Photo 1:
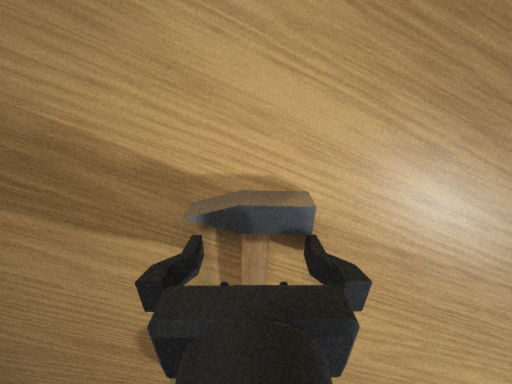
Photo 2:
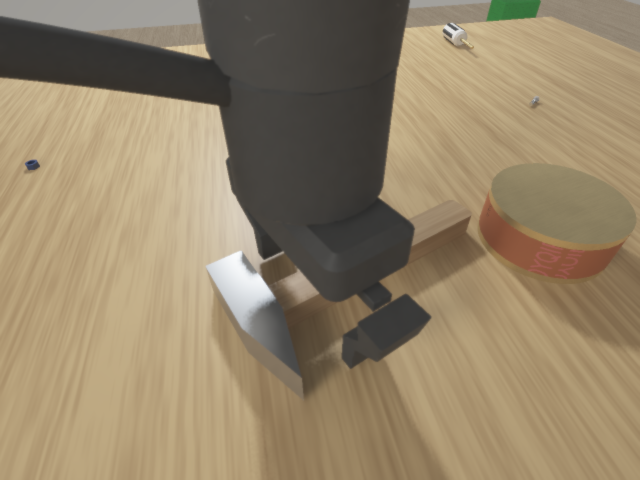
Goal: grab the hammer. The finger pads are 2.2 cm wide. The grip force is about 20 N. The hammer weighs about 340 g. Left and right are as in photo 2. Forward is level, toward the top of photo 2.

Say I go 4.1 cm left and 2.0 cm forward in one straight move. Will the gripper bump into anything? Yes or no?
Yes
